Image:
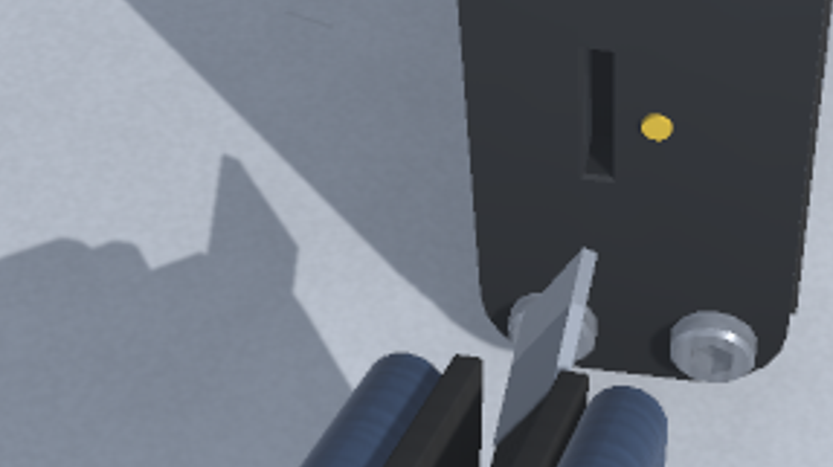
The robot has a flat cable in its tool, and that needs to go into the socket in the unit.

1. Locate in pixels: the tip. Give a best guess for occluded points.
(559, 284)
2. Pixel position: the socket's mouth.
(597, 117)
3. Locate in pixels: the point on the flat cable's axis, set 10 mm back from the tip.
(528, 419)
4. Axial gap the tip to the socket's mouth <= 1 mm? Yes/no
no
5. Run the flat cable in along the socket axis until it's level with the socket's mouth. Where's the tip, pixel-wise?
(585, 141)
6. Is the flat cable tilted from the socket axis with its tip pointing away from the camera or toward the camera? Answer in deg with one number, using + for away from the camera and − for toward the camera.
-10
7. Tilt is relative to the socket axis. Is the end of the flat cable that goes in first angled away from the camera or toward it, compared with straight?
toward
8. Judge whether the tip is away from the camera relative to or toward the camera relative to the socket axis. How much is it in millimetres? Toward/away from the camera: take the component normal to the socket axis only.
away, 3 mm
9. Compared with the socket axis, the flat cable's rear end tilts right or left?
left
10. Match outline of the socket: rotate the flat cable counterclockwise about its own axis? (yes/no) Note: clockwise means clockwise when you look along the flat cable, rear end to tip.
yes
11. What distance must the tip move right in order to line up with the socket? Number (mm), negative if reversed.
0
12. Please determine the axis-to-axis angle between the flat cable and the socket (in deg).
10 degrees
